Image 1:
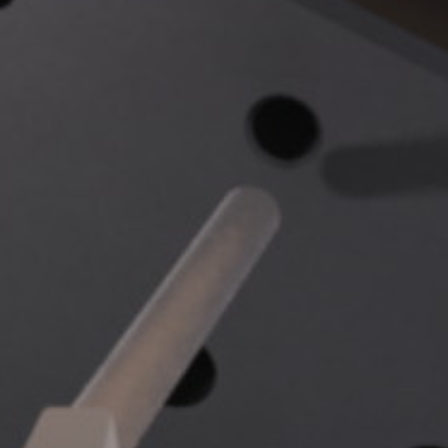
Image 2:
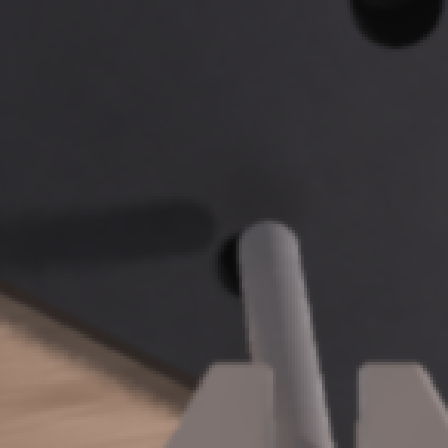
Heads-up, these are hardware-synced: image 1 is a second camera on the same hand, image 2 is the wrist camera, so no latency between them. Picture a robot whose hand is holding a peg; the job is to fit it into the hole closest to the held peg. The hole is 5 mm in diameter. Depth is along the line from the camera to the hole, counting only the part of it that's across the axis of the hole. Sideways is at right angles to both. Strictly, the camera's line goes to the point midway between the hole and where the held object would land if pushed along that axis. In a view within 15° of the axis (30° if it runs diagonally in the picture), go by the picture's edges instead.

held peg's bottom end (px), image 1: (252, 212)
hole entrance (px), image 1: (283, 131)
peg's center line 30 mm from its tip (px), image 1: (138, 377)
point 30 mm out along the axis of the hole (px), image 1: (199, 302)
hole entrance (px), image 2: (249, 268)
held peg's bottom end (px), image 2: (267, 247)
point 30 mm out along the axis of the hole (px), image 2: (249, 387)
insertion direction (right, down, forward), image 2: [-0.02, -0.36, 0.93]
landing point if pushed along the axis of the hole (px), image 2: (266, 223)
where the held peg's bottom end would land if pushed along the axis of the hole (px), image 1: (270, 174)
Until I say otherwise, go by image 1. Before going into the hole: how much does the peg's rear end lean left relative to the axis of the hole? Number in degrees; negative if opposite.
4
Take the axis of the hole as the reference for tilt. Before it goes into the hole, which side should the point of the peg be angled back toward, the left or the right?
It should be angled back toward the left.
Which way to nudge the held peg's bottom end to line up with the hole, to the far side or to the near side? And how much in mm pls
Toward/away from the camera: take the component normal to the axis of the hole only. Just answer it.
near side, 3.7 mm
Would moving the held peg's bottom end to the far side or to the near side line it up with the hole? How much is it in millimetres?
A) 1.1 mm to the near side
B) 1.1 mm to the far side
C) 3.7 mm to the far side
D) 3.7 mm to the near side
D
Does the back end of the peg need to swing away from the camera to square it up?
Yes
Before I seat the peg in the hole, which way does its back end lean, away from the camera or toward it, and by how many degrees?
Toward the camera, by 2 degrees.
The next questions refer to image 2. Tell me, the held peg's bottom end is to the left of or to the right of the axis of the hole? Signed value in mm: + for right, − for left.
1.4
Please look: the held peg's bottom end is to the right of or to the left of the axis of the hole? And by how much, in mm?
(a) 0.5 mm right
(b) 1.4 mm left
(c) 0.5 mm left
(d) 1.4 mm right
d
